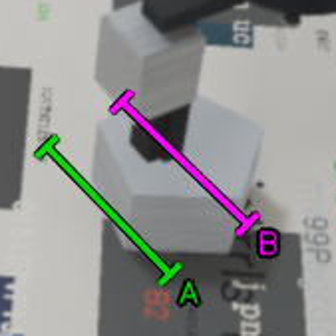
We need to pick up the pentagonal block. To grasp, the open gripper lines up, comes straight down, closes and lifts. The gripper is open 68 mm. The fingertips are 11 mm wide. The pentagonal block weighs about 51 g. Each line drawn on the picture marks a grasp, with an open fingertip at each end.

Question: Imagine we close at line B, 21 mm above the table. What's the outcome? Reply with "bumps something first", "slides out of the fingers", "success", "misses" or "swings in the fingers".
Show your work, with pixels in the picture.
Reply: Open fingertips: [121, 101] and [247, 224]
Way in: clear.
The fingers overlap it by 6 mm from their tips.
Width at the pads: 53 mm
Once gripped, the pads press on it head-on.
Weight: about 51 g
Center of mass: [177, 172], 3 mm horizontally from the middle of where it's gripped
The pads can hold that.
Answer: success
